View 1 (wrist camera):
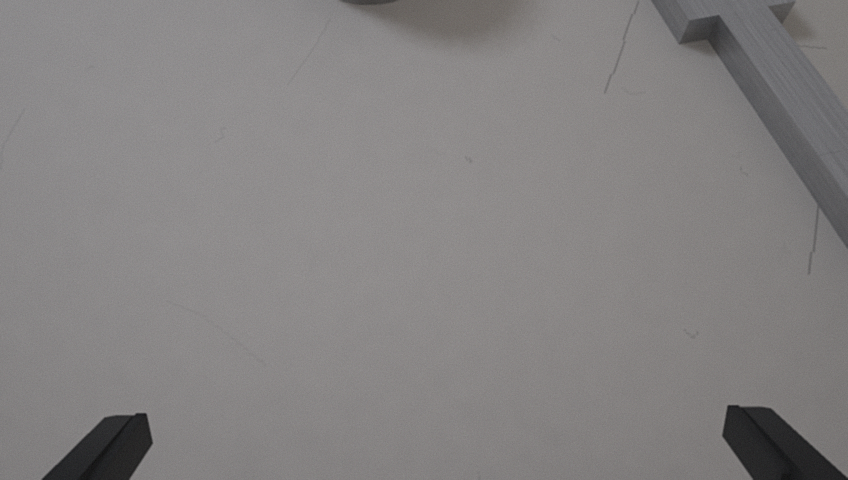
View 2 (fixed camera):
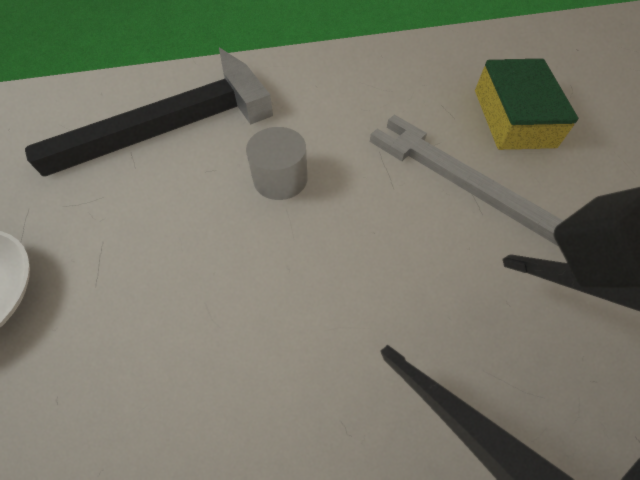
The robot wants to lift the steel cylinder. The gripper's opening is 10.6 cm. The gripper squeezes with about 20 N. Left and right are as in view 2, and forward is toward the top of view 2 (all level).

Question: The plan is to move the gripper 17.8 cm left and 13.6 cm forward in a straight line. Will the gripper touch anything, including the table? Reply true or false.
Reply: true
